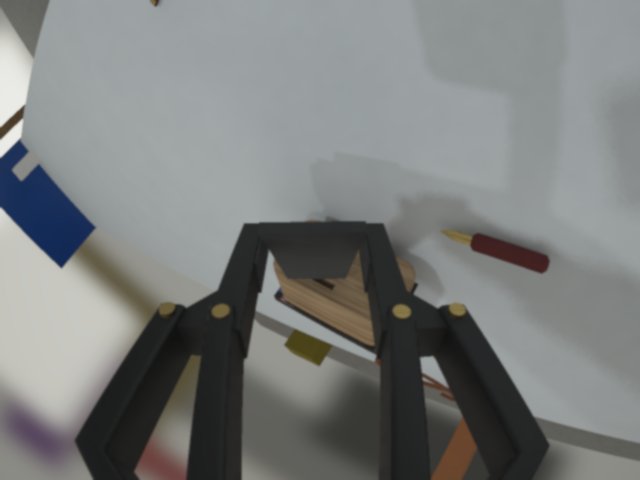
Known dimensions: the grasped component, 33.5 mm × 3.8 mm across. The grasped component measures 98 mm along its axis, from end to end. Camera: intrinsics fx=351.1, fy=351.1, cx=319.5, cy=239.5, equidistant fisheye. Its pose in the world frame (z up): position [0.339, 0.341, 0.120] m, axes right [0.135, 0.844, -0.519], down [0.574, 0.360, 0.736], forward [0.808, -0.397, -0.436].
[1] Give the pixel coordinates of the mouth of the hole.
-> [309, 274]
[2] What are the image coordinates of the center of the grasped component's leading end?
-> [316, 275]
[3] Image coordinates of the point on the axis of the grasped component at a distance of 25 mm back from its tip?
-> [316, 268]
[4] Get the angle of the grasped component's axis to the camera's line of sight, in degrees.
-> 9
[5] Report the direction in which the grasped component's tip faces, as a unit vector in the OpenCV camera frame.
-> [0.00, 0.25, 0.97]
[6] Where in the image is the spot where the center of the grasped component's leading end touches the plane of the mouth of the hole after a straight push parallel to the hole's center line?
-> [317, 278]
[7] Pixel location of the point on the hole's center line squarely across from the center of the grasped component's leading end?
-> [308, 271]
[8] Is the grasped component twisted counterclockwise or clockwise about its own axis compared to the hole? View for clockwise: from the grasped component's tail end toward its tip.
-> counterclockwise
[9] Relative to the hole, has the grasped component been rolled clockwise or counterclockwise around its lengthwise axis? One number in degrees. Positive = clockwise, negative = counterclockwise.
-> -31
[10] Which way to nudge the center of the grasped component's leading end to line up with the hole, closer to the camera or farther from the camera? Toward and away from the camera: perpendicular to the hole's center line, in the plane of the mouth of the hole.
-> farther
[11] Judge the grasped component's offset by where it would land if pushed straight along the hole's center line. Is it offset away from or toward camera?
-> Toward
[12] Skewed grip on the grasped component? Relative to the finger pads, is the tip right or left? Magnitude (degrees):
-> 0°
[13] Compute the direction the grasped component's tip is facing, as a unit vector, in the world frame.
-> [0.93, -0.29, -0.24]
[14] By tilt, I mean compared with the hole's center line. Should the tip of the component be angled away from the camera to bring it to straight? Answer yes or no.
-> no
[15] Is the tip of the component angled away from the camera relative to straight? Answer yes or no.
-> yes
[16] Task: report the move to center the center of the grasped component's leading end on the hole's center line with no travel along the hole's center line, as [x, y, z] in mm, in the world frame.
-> [-0.5, -5.5, -0.1]
